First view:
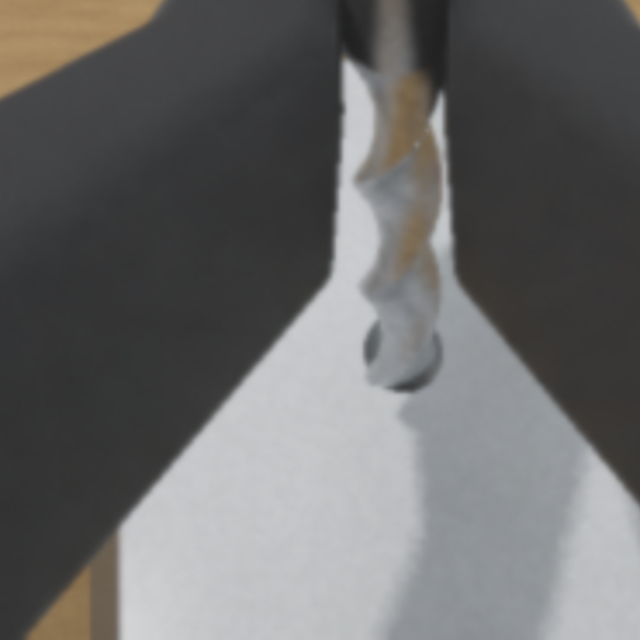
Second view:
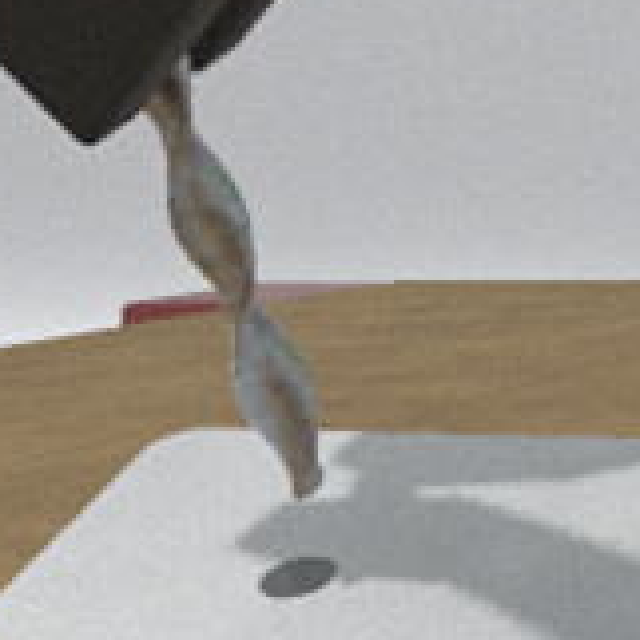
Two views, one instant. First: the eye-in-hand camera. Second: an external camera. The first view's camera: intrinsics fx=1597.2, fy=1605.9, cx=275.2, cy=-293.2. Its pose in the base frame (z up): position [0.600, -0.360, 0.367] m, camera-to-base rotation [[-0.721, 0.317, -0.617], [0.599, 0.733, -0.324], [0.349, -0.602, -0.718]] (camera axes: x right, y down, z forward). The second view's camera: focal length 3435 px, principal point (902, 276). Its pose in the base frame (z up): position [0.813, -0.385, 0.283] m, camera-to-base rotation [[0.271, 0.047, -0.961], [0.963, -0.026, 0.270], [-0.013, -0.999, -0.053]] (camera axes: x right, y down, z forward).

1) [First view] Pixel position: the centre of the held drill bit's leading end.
(400, 363)
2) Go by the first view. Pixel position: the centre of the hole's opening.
(402, 351)
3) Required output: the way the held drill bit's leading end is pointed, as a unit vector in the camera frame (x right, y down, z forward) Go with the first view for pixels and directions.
[0.06, 0.71, 0.70]
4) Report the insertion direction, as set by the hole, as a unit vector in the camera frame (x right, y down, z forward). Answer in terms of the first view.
[0.06, 0.62, 0.78]
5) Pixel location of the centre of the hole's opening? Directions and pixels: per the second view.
(298, 576)
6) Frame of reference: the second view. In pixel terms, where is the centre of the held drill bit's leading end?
(308, 482)
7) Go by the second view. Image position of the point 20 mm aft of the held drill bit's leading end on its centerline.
(226, 263)
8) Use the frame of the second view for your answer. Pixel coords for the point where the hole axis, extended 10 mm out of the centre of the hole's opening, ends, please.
(270, 472)
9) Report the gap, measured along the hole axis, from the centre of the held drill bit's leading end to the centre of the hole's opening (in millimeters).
10
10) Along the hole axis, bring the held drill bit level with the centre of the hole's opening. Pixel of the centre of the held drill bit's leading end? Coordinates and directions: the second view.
(334, 582)
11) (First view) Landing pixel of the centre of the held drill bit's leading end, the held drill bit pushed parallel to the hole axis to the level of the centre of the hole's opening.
(399, 399)
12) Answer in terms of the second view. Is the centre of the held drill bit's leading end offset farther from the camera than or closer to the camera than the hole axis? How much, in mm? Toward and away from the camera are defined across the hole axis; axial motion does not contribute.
3 mm closer
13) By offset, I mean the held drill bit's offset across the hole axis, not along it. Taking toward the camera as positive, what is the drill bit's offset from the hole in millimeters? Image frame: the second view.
3 mm
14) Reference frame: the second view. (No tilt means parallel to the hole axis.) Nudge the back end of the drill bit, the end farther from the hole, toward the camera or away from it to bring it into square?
Toward the camera
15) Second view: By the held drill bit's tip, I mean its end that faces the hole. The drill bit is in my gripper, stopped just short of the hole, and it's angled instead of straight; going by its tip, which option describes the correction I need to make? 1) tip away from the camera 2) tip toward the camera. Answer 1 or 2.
1
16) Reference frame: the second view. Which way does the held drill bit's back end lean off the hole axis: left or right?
left
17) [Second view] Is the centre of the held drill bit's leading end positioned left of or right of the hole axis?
right
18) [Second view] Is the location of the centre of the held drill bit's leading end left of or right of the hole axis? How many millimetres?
3 mm right
